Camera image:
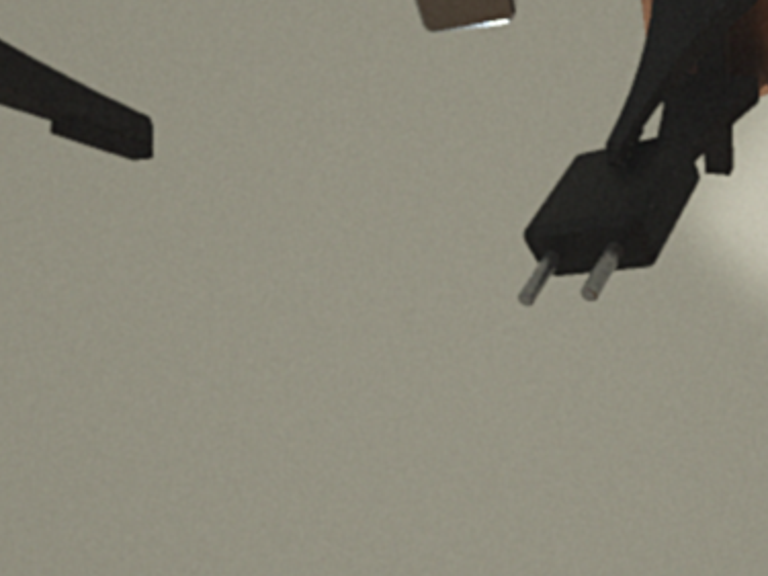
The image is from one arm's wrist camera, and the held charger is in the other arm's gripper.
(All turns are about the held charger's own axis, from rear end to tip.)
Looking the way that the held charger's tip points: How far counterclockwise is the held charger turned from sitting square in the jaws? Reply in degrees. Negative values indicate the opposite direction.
-18
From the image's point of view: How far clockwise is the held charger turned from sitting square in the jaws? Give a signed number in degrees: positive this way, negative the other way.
-18
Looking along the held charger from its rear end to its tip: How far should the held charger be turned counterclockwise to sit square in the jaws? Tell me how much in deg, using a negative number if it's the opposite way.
+18
